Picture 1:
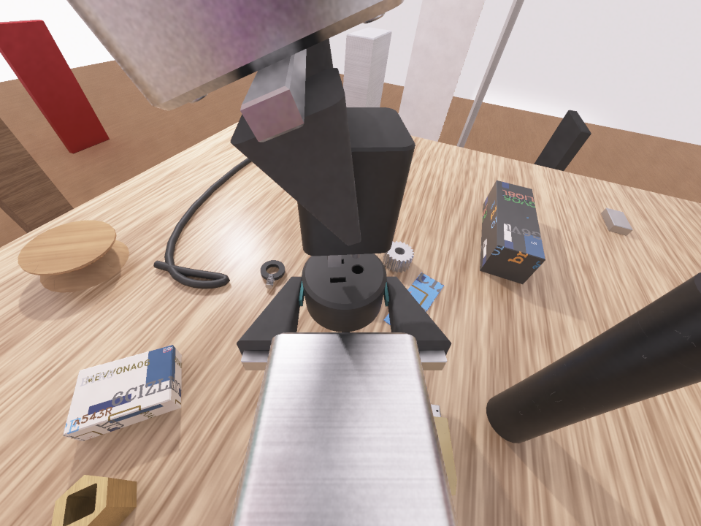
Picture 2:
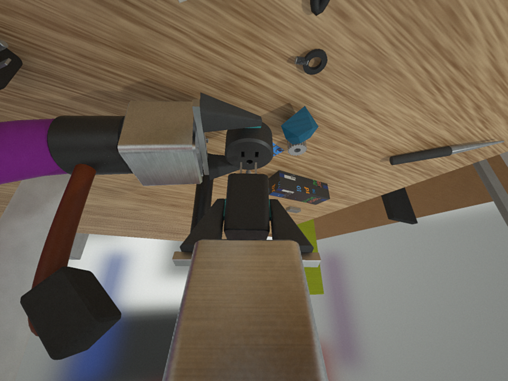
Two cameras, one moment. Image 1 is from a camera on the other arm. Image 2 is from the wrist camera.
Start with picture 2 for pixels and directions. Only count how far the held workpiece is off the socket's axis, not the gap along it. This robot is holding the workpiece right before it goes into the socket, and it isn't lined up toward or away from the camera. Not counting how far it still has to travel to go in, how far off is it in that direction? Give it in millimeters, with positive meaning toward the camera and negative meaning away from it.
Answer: +1.8 mm
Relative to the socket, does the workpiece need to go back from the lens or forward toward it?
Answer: Back from the lens, 1.8 mm.
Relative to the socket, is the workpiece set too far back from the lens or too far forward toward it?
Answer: Too far forward toward the lens, 1.8 mm.
